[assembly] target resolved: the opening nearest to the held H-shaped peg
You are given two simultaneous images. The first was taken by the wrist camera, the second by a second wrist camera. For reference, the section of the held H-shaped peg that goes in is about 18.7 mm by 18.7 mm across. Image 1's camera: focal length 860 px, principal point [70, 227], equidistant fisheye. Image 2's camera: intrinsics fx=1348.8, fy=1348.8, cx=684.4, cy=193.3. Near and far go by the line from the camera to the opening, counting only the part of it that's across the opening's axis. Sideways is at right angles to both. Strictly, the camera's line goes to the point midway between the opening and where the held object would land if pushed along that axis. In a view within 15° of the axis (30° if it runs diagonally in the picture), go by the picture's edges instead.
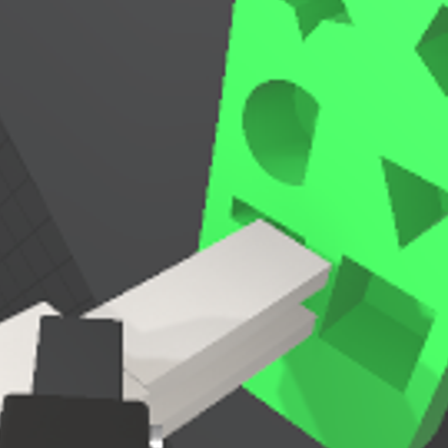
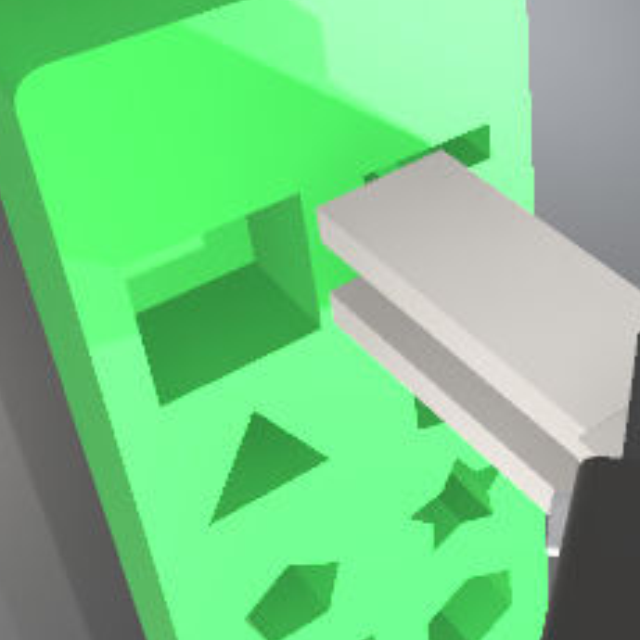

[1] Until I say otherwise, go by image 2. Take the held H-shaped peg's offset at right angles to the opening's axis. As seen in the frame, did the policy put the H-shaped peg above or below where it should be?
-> Below
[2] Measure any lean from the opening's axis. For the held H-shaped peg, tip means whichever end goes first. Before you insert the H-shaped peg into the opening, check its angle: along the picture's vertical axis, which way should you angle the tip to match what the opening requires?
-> Up
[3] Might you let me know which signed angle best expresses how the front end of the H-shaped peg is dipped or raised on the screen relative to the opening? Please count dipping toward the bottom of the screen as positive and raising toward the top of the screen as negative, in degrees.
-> +2°
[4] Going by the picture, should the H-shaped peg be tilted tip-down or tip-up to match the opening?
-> tip-up
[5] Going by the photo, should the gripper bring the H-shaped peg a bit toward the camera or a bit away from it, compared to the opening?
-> A bit away from the camera, 4.6 mm.
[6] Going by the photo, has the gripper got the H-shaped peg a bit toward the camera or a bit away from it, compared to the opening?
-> A bit toward the camera, 4.6 mm.
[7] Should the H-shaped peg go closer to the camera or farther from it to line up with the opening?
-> Farther
